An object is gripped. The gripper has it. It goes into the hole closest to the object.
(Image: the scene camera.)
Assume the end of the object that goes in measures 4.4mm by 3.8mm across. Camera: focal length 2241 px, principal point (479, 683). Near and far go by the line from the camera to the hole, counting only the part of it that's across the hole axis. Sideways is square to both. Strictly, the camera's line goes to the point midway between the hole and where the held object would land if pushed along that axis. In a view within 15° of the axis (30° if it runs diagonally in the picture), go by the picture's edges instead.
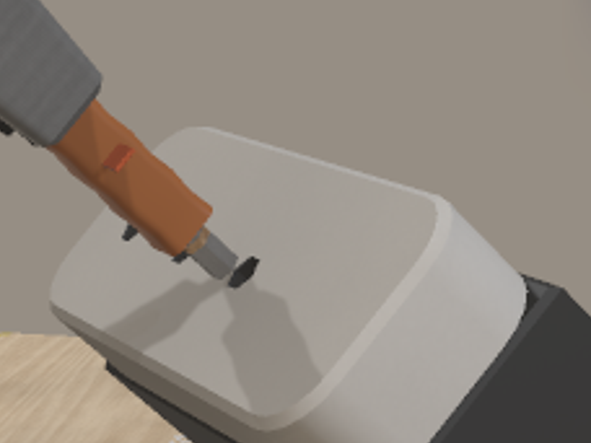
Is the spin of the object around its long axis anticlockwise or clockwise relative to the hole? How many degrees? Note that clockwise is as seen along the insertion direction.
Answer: Unclear from this view: probably between 6° clockwise and 30° anticlockwise. I'd look again from closer, or from another side.
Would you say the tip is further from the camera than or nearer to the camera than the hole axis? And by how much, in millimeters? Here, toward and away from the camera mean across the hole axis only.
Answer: 2.3 mm further
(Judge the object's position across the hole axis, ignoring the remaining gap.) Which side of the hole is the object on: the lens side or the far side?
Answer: the far side
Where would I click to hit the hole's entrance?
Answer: (243, 272)
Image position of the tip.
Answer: (226, 268)
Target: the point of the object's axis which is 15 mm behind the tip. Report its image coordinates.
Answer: (142, 190)
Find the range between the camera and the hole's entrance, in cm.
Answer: 29.0 cm
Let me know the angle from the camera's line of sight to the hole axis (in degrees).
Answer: 66
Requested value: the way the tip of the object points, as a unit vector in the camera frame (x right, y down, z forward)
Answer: [0.62, 0.53, 0.58]
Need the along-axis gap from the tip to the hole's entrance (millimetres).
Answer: 1.2
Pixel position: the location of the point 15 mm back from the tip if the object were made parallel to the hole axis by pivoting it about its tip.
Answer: (142, 190)
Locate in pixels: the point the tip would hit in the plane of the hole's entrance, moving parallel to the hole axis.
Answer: (232, 273)
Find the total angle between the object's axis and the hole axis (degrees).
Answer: 1
